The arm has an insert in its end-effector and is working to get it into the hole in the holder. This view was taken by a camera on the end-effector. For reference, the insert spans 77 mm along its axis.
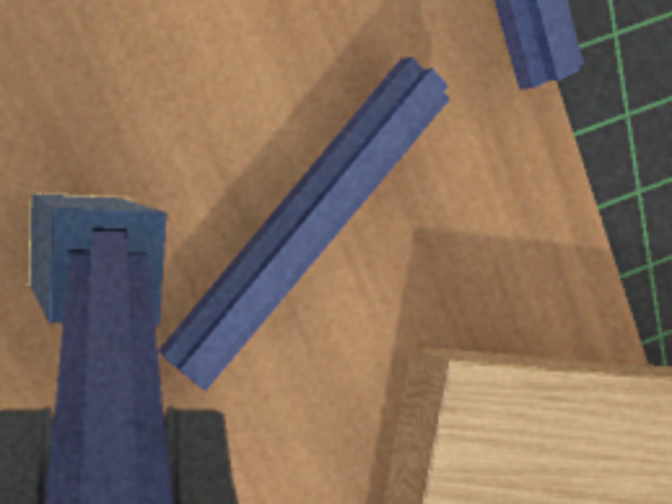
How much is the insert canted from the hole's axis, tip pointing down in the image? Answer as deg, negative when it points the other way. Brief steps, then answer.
Tip at (108, 269)
50 mm back along its center line: (108, 424)
If it were straight, that would be at (169, 319)
The difference has a component of 107.2 px down in the image
At about 8.9 px/mm, that's 107.2 / 8.9 = 12.0 mm
Its tail end leans asin(12.0 / 50) = 14° that way, so its tip points up in the image
Final answer: -14
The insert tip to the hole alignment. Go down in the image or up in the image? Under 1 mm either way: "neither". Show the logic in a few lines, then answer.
Tip at (108, 269), hole at (107, 268)
Gap along the axis ≈ 1.9 mm
Pushed straight in, it lands at (107, 268)
Its miss has a component of 0.0 px up in the image
Scale that way ≈ 6.51 px/mm
Offset = 0.0 / 6.51 = 0.0 mm
Final answer: neither
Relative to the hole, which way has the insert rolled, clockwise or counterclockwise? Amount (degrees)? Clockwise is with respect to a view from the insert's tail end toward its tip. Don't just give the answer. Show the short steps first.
Across its tip, its midline runs from (69, 269) to (148, 269)
Matched to the hole, that would run from (69, 267) to (147, 272)
So it's rolled about 4° counterclockwise
Final answer: counterclockwise, 4°
